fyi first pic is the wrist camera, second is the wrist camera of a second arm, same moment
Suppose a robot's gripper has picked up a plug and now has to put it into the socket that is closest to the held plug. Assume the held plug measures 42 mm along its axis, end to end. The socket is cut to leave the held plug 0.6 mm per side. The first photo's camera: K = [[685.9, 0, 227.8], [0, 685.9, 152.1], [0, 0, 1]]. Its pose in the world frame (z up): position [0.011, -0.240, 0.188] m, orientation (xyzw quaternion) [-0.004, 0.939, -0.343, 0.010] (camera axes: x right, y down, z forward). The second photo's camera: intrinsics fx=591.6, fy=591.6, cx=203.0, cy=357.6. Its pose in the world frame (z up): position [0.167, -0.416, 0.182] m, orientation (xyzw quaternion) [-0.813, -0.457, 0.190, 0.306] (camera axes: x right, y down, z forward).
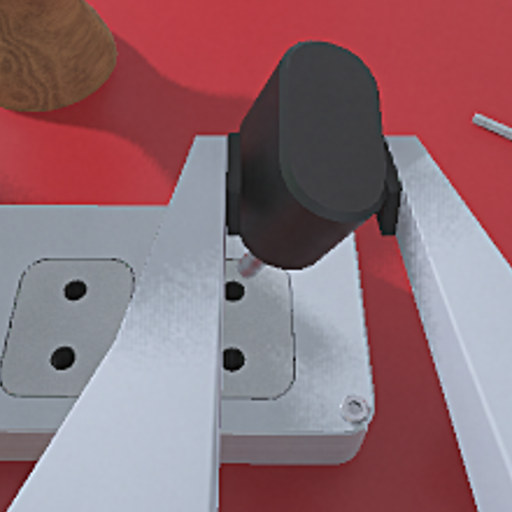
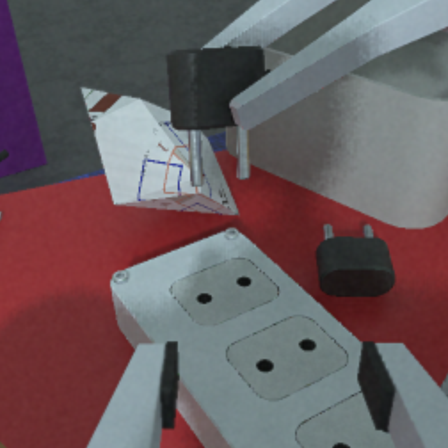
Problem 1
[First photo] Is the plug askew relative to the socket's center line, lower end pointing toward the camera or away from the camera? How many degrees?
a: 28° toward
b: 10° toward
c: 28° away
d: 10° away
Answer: d
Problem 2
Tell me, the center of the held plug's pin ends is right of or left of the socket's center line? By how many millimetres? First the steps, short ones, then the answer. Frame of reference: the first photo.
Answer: Lower end at (247, 225), socket at (232, 324)
Gap along the axis ≈ 46.8 mm
Pushed straight in, it lands at (246, 327)
Its miss has a component of 13.8 px right
Scale that way ≈ 3.88 px/mm
Offset = 13.8 / 3.88 = 3.6 mm
=> Right, 3.6 mm
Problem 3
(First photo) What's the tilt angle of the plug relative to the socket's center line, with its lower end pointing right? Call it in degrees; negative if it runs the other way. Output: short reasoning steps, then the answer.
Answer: Lower end at (247, 225)
30 mm back along its center line: (305, 156)
If it were straight, that would be at (248, 126)
The difference has a component of 56.8 px right
At about 5.87 px/mm, that's 56.8 / 5.87 = 9.7 mm
Its top leans asin(9.7 / 30) = 19° that way, so its lower end points left
=> -19
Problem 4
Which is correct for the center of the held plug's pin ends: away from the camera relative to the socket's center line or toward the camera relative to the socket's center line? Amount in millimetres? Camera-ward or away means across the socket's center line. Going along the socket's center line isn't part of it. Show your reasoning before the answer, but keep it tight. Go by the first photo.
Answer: The first photo: lower end at (247, 225), socket at (232, 324)
The second photo: lower end at (220, 182), socket at (224, 289)
Let g be the gap along the axis, d the offset away from the first photo's camera, and s the offset to the right in the first photo
s ≈ 3.6 mm
In the first photo it looks 19.6 mm out along the axis: 0.44 g + 0.9 d - 0.02 s = 19.6
In the second photo it looks 37.5 mm out along the axis: 0.75 g - 0.36 d + 0.56 s = 37.5
Solving: g = 46.8 mm, d = -1.0 mm
=> Toward, 1.0 mm
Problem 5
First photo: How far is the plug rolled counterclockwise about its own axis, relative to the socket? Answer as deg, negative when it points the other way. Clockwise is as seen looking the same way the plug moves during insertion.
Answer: 0
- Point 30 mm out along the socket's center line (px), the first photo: (231, 263)
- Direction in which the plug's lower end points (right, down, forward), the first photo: [-0.31, 0.48, 0.82]
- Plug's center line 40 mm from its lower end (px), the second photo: (215, 53)
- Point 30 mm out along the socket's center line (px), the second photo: (224, 228)
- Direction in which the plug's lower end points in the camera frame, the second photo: [0.05, 0.89, 0.45]
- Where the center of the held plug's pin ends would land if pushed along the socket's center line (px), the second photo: (221, 284)
